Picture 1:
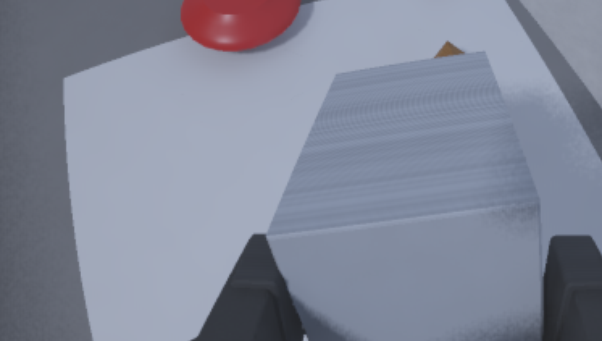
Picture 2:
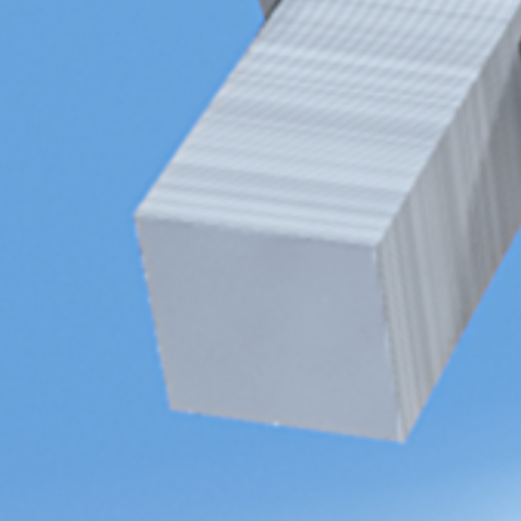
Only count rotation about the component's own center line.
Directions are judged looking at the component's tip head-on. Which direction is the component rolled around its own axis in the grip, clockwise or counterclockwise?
clockwise

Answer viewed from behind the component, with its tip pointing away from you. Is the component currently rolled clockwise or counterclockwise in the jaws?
counterclockwise
